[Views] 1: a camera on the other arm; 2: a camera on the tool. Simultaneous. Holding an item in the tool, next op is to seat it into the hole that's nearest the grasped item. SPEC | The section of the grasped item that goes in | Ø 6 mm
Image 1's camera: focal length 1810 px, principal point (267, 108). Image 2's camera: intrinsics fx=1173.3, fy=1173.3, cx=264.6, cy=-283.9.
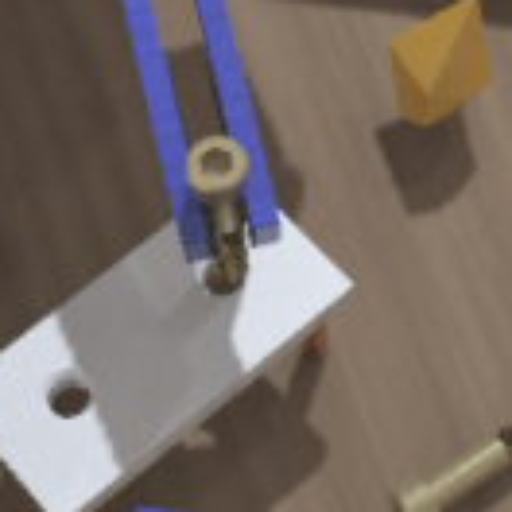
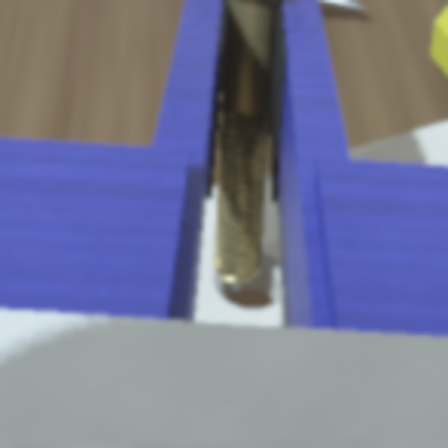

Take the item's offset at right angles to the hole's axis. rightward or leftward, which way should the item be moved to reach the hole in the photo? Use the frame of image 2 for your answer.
rightward
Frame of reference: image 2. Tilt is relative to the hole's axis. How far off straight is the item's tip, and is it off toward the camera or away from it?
6°, toward the camera
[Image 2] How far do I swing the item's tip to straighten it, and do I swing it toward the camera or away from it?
6°, away from the camera
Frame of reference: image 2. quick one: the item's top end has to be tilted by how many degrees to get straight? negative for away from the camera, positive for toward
+6°
